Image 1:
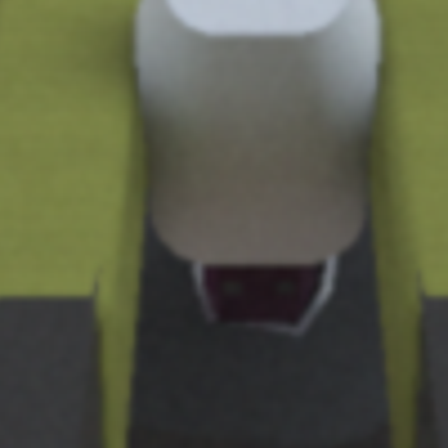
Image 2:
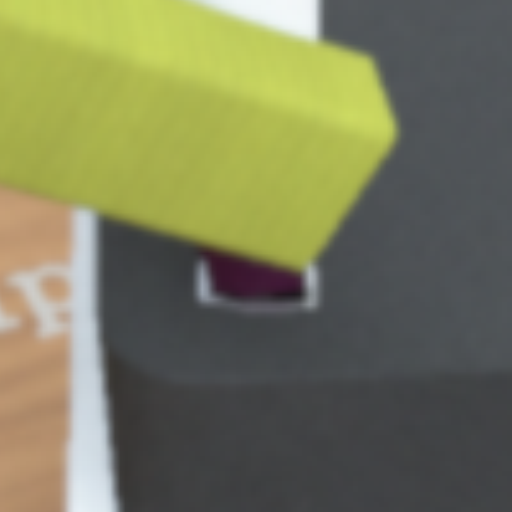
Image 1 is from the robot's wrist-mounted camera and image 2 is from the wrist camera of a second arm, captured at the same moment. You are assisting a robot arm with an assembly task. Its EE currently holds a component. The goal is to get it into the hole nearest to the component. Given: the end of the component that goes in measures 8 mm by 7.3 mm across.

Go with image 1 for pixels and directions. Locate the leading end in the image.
[258, 276]
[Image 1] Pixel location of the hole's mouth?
[264, 269]
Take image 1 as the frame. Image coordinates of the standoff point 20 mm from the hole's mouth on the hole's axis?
[264, 128]
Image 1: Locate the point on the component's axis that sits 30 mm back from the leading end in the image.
[257, 51]
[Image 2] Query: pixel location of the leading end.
[248, 264]
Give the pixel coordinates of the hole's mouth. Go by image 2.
[256, 268]
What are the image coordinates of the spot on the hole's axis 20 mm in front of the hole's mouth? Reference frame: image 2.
[247, 72]
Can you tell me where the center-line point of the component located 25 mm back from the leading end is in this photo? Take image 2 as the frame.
[236, 15]
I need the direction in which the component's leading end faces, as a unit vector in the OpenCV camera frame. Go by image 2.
[-0.01, 0.69, 0.73]
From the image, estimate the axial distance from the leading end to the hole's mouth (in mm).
0.1 mm
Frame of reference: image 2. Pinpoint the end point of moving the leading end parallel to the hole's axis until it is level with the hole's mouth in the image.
[248, 265]
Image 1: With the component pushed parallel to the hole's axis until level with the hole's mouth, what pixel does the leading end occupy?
[258, 277]
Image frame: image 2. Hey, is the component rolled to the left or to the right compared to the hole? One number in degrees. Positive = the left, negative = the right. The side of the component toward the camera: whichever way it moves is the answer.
-10
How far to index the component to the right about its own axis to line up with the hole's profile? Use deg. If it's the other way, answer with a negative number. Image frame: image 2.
-10
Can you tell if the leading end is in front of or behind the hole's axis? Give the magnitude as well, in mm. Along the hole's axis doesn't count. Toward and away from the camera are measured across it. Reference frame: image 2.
Behind, 0.3 mm
